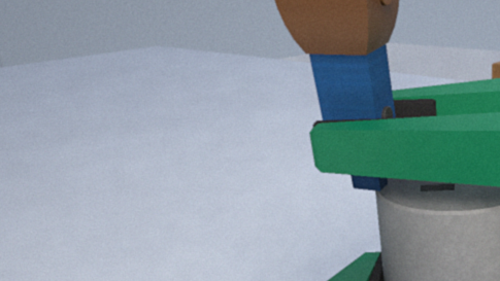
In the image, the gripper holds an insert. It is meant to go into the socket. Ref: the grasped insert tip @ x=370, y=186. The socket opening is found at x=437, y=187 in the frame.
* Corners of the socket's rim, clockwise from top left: x=420, y=184, x=454, y=183, x=454, y=189, x=419, y=191
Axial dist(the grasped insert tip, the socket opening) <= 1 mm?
Yes
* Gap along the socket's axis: 0.3 mm
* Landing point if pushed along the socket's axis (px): x=370, y=188
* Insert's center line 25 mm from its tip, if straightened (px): x=355, y=43
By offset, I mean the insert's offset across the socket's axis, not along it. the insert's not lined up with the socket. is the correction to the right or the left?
to the right
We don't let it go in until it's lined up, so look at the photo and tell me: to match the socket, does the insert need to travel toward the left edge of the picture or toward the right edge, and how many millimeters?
Toward the right edge, 12.1 mm
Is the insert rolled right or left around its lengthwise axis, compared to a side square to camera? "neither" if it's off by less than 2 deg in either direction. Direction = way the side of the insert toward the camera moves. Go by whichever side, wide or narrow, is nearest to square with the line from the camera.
Left
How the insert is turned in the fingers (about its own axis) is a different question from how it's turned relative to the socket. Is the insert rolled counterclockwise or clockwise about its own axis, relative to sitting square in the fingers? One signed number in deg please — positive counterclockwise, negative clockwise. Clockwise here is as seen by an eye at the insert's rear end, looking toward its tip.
-20
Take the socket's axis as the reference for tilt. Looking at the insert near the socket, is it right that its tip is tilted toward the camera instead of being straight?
No
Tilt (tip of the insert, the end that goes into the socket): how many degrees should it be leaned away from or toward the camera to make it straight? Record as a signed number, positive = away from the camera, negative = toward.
-7°
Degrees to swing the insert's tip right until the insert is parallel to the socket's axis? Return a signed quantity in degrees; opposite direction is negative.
-3
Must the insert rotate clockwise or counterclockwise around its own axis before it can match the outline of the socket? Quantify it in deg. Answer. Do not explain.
Counterclockwise, 20 deg
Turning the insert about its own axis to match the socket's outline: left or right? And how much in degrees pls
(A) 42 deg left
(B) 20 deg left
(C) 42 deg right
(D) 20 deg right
D
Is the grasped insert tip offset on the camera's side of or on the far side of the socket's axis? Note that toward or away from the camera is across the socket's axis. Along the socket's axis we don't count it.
Far side
